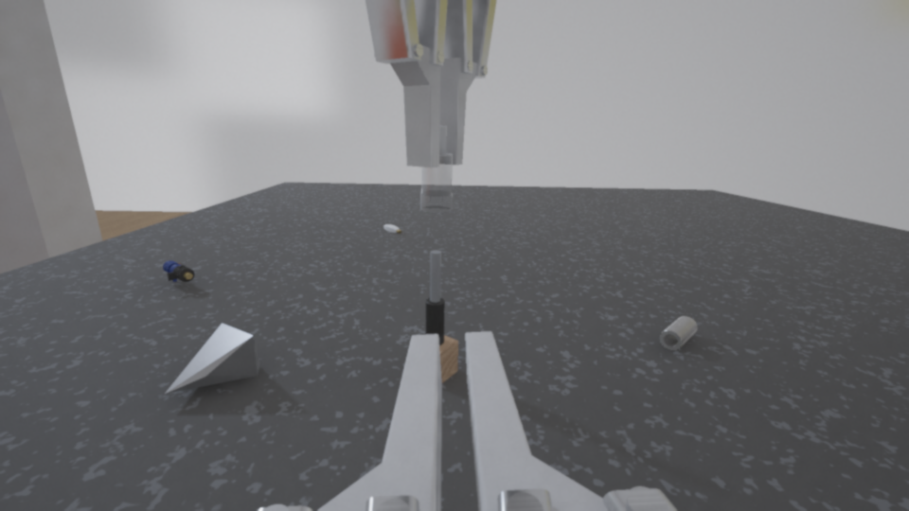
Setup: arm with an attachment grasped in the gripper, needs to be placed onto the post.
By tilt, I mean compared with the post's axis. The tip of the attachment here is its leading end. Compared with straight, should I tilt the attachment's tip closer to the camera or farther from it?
Closer to the camera.
